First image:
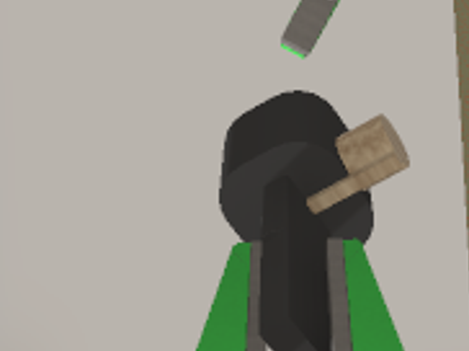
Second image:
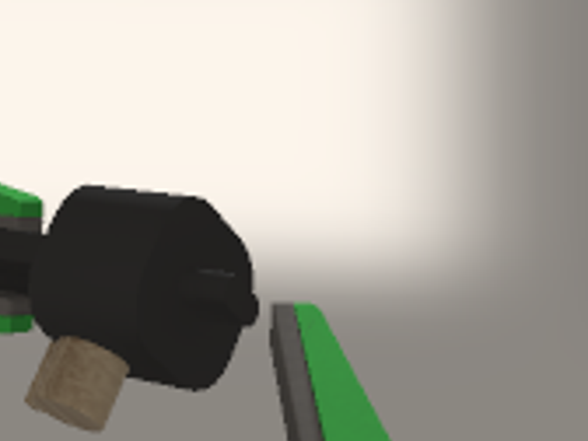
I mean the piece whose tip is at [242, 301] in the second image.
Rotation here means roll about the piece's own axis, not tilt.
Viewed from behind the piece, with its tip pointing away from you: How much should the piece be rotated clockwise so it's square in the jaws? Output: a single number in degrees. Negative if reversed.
+31.0
